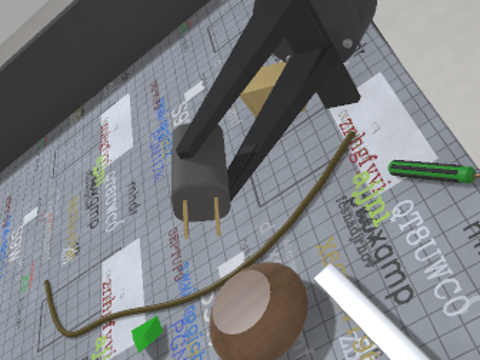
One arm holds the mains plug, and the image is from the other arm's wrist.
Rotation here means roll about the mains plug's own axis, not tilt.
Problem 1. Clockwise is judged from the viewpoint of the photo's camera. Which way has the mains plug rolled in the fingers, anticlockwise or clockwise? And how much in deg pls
clockwise, 26°
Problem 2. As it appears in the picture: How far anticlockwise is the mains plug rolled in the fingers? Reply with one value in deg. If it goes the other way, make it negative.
-26
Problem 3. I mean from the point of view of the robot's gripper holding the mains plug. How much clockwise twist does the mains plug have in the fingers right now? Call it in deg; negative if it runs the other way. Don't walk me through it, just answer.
-26
